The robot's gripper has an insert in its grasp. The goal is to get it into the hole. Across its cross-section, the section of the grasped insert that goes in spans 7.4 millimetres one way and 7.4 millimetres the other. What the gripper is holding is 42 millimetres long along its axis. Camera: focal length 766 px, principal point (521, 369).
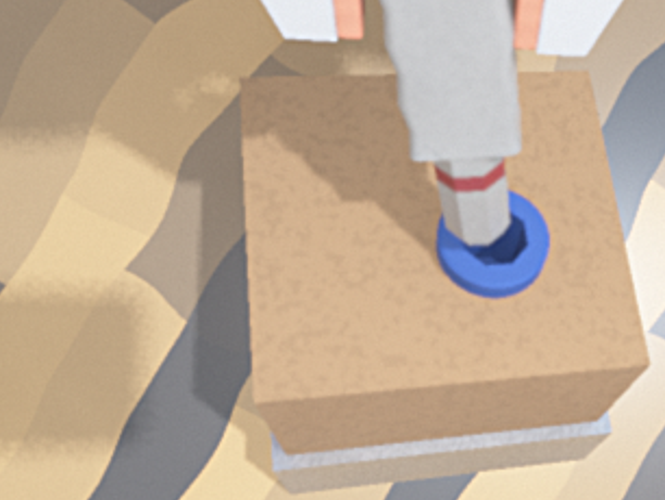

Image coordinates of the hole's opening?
(494, 234)
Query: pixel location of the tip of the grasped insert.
(479, 227)
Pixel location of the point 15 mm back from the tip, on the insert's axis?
(464, 124)
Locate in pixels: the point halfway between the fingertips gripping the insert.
(438, 29)
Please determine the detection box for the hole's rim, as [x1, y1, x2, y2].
[461, 205, 527, 264]
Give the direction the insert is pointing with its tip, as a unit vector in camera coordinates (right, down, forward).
[0.05, 0.55, 0.84]
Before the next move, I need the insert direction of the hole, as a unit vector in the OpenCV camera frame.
[-0.15, 0.32, 0.93]
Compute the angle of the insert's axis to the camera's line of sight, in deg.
44
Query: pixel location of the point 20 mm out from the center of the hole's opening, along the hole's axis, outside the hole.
(518, 137)
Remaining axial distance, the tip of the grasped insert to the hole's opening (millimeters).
4 mm
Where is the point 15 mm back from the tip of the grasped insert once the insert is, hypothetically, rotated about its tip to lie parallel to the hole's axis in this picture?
(494, 152)
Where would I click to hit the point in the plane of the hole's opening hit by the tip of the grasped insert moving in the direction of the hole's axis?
(476, 241)
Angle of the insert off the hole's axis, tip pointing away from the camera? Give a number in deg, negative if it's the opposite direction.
-12
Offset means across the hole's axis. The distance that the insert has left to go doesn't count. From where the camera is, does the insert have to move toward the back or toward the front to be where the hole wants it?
back
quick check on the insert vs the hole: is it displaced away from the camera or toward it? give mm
toward the camera, 1 mm
